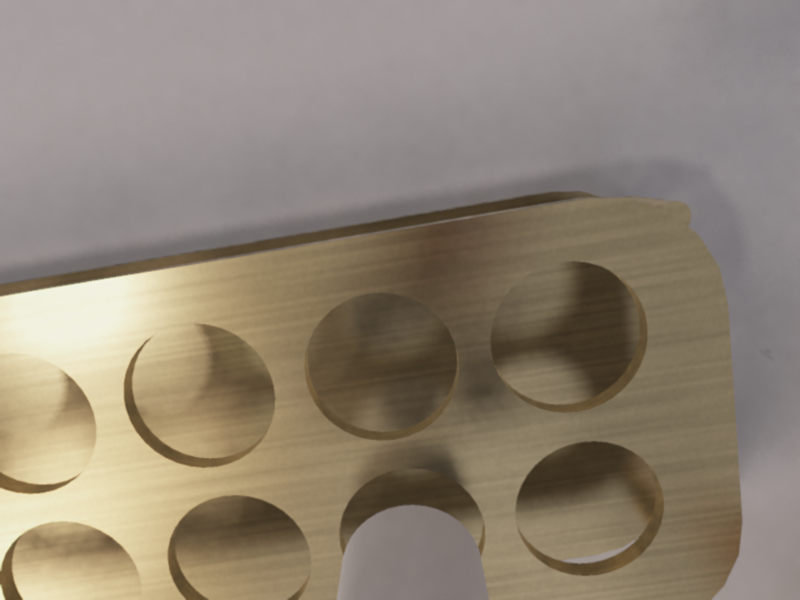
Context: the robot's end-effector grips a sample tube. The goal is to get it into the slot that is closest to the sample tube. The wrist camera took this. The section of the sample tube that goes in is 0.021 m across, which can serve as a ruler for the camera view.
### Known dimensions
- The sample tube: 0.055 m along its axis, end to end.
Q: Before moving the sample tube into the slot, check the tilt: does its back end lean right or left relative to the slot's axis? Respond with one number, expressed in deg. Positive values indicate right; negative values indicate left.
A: 0
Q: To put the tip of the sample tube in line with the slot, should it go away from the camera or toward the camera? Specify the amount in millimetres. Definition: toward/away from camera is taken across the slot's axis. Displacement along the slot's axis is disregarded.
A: 1.6 mm away
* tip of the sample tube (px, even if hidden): (411, 564)
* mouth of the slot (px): (412, 535)
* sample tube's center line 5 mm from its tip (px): (412, 585)
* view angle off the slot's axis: 32 deg
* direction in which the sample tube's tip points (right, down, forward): [0.01, -0.21, 0.98]
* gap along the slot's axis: 10.2 mm
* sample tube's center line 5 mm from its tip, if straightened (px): (412, 585)
